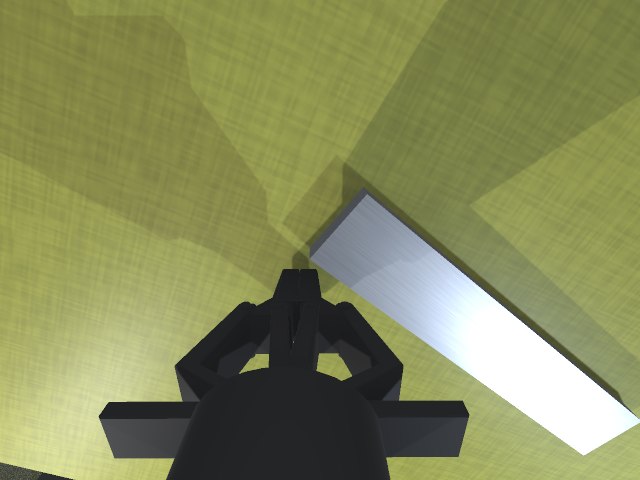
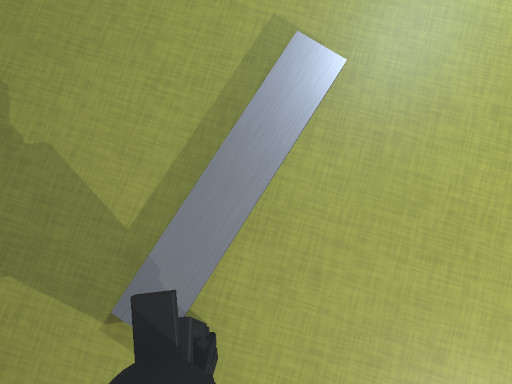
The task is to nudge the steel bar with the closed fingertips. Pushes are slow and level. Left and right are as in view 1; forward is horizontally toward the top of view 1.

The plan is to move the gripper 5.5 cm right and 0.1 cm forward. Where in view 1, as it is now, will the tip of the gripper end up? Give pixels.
(398, 285)

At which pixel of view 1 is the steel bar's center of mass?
(491, 342)

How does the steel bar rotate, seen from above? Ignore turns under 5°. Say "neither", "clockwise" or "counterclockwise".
clockwise

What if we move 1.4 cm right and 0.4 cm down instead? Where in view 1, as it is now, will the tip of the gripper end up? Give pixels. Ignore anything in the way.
(325, 283)

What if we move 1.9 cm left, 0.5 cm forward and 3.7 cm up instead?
(254, 321)
